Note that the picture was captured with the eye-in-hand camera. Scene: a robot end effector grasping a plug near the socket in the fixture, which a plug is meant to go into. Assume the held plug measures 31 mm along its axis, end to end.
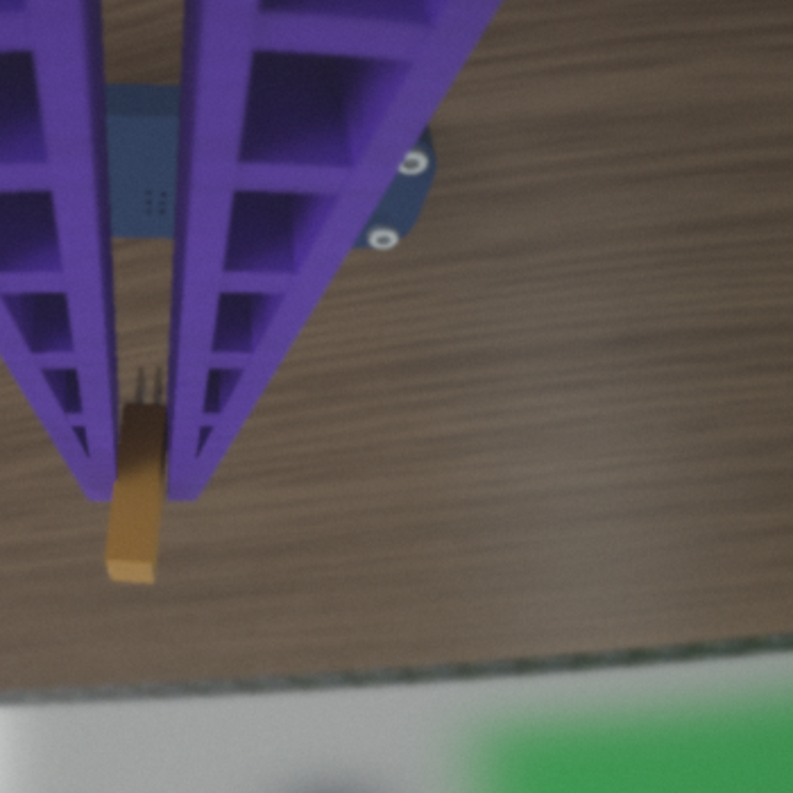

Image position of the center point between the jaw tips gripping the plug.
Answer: (142, 444)
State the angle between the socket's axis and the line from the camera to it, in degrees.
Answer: 50.0
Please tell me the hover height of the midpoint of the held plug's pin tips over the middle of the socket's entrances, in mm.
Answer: 42.0
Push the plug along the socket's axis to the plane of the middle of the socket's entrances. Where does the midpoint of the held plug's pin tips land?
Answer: (156, 165)
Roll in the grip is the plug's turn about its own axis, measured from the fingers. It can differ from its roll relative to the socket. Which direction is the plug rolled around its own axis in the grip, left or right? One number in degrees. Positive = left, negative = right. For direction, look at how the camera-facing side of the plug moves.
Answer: 3.9
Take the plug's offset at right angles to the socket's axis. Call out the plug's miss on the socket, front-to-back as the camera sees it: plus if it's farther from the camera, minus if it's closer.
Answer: -10.2 mm
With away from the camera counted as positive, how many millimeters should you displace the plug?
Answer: 10.2 mm
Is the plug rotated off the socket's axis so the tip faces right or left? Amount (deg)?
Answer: 4.3° right
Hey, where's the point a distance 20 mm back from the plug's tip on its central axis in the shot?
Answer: (137, 499)
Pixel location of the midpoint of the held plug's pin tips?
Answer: (151, 375)
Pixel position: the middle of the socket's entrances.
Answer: (155, 203)
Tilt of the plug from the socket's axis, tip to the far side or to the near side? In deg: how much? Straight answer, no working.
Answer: 0.3° to the far side
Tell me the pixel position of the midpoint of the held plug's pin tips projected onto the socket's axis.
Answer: (151, 407)
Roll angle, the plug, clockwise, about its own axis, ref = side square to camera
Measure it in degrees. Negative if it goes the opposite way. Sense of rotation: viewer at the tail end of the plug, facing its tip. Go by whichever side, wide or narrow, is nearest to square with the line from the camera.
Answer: -6.5
